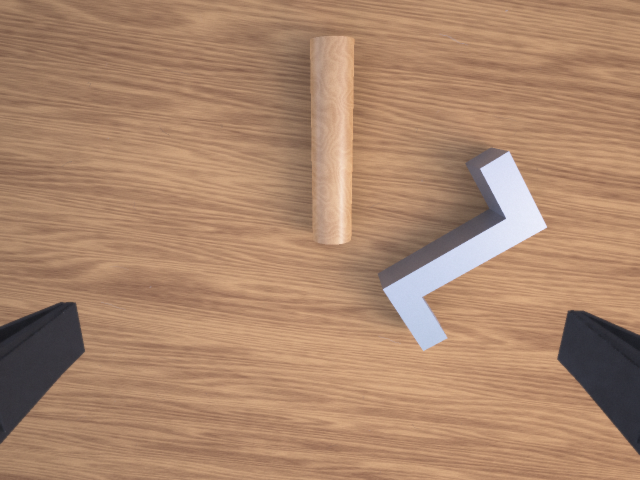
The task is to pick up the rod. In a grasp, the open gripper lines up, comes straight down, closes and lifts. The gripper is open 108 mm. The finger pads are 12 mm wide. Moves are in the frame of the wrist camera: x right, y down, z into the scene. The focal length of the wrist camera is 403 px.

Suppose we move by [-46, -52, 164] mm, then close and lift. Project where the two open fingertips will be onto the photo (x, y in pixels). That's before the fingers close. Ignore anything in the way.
[161, 188] and [332, 190]

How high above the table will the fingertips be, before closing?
4 mm

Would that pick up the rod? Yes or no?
No

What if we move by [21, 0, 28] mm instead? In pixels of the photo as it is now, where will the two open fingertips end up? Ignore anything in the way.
[208, 306] and [578, 312]
